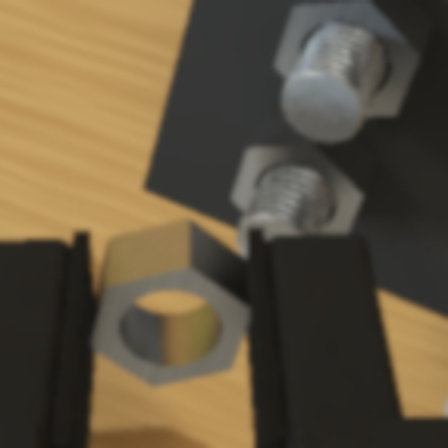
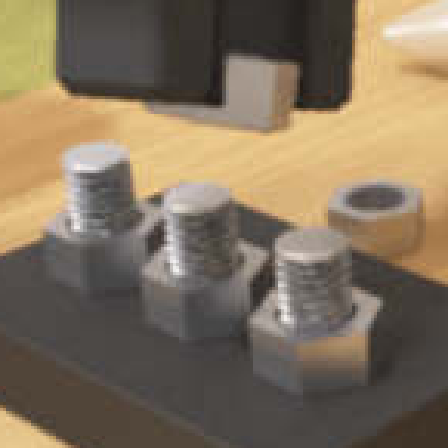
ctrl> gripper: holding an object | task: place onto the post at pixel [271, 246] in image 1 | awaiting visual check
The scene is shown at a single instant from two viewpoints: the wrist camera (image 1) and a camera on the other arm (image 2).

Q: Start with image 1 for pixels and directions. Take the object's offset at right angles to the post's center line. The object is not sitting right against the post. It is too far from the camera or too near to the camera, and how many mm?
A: Too near to the camera, by 4.1 mm.
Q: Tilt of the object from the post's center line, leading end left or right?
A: left
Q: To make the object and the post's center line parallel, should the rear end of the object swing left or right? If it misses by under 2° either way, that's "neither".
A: left
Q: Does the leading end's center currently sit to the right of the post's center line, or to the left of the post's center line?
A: left
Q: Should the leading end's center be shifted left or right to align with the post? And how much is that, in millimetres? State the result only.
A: right, 7.2 mm
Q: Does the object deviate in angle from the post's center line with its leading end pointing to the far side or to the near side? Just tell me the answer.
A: far side
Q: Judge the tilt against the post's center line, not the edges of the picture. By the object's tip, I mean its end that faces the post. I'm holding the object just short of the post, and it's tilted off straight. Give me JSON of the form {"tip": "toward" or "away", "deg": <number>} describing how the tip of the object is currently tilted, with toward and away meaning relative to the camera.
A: {"tip": "away", "deg": 7}
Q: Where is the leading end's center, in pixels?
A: (170, 277)
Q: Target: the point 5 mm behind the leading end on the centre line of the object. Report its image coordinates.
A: (170, 315)
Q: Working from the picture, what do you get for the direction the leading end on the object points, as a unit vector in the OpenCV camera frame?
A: [-0.01, -0.60, 0.80]
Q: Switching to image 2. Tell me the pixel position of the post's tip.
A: (311, 240)
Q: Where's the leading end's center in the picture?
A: (218, 121)
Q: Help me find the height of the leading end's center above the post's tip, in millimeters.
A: 14.2 mm
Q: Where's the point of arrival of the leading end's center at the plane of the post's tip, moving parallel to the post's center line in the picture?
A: (232, 249)
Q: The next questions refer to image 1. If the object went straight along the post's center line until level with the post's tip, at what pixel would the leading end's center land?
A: (221, 186)
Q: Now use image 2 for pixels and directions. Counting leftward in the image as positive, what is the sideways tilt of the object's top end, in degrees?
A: -12°
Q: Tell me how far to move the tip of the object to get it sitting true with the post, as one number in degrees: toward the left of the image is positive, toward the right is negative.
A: -12°
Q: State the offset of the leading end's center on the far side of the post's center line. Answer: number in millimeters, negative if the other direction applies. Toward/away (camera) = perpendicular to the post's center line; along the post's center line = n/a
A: -0.5
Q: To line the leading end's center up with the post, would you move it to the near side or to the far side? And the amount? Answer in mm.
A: far side, 0.5 mm
